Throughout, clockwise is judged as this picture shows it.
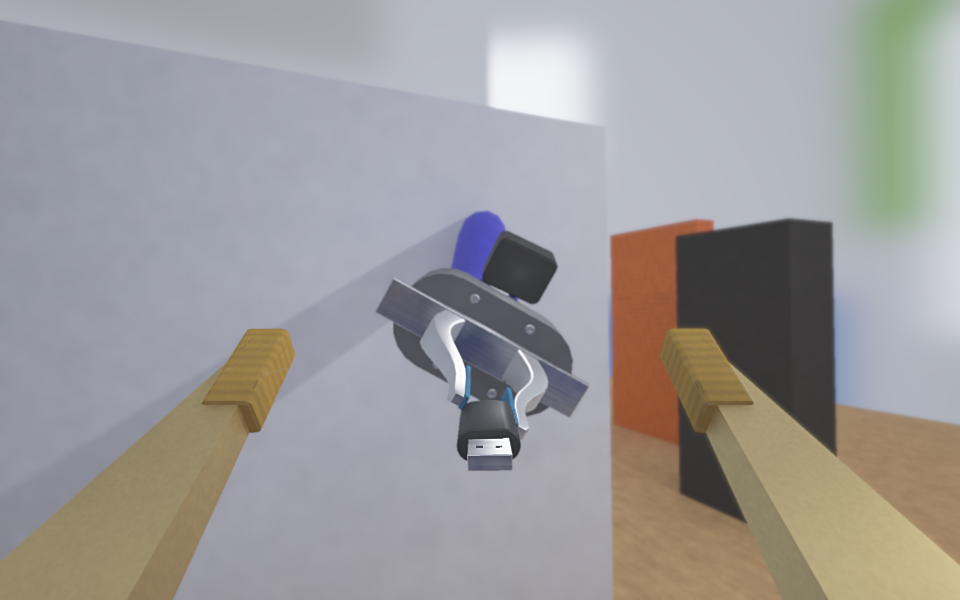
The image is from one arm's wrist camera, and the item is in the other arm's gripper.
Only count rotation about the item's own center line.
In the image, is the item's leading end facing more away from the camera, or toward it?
toward
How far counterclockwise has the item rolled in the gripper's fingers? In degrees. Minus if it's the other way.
+30.2
